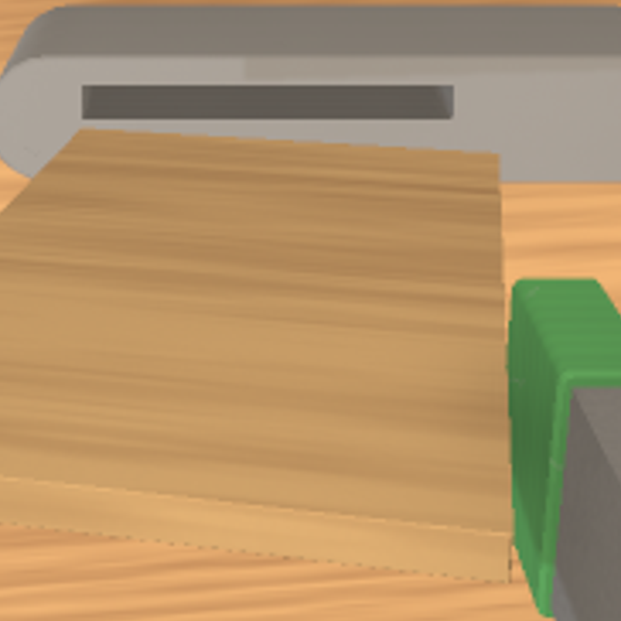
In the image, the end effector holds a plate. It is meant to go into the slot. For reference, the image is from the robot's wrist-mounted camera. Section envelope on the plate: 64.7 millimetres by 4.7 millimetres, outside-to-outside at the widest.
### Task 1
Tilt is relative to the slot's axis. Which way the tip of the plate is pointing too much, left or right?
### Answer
It points too much to the right.
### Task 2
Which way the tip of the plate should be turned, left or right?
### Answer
It should be turned to the left.
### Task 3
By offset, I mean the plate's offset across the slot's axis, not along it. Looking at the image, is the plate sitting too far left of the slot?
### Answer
No
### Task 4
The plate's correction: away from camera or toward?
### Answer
Away from the camera.
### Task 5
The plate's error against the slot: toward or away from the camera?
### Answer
Toward
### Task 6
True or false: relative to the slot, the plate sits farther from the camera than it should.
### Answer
False
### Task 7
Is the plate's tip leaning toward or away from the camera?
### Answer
It's leaning away from the camera.
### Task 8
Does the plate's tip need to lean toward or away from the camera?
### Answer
It needs to lean toward the camera.
